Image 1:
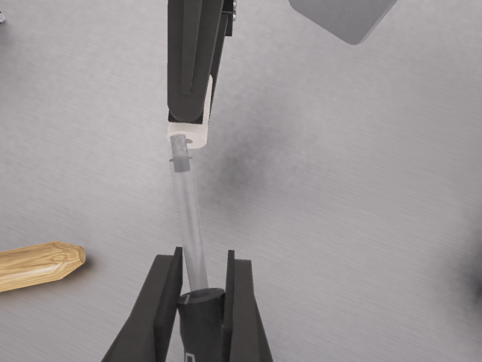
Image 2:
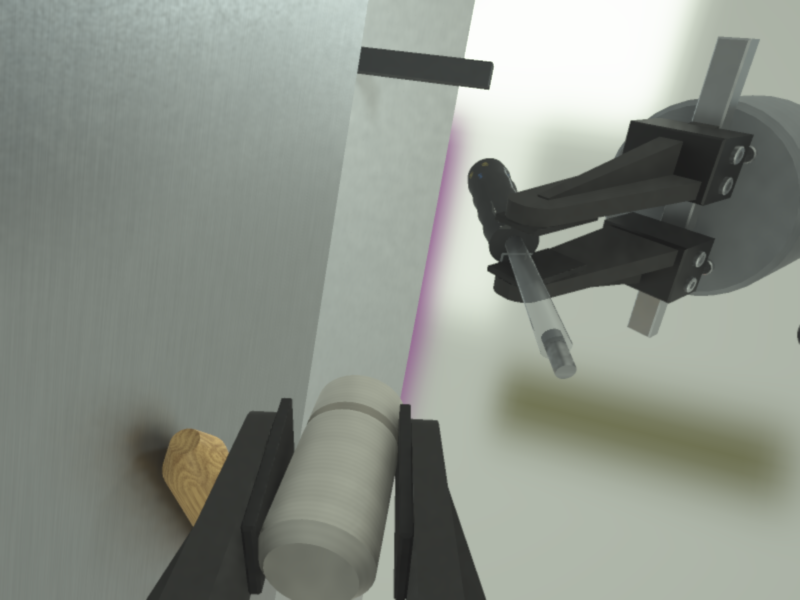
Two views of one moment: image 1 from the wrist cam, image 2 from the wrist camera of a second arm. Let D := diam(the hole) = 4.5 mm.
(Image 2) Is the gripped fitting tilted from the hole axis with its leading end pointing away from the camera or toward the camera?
Away

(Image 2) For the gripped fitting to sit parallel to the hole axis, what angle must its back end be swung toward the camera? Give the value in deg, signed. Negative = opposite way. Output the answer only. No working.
-14

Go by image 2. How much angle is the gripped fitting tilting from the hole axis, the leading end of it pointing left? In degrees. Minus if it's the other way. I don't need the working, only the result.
-11

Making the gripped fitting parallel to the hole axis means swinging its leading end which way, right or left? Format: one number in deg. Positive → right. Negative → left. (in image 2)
-11

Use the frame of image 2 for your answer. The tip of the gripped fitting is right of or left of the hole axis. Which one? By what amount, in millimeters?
Right, 34 mm

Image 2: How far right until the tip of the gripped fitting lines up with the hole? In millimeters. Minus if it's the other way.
-34

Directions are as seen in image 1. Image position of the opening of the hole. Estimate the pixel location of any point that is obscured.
(186, 141)

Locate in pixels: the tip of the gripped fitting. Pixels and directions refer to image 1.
(177, 136)

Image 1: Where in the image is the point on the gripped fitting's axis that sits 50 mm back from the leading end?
(207, 341)

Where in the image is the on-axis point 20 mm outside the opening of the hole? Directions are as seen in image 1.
(180, 194)

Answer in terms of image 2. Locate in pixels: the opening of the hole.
(361, 410)

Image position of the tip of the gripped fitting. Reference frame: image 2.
(565, 372)

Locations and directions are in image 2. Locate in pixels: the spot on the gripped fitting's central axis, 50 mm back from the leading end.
(503, 218)

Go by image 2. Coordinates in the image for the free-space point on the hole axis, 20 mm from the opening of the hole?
(381, 343)

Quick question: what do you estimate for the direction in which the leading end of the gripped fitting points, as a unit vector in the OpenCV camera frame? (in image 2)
[0.07, 0.66, -0.75]

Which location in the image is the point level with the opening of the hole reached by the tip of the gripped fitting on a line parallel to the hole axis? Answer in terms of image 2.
(579, 425)

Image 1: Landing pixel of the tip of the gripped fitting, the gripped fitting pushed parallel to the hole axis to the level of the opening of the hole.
(183, 88)

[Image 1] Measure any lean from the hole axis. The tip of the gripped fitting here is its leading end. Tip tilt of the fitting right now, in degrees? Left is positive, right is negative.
+15°

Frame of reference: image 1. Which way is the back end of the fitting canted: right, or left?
It's canted right.
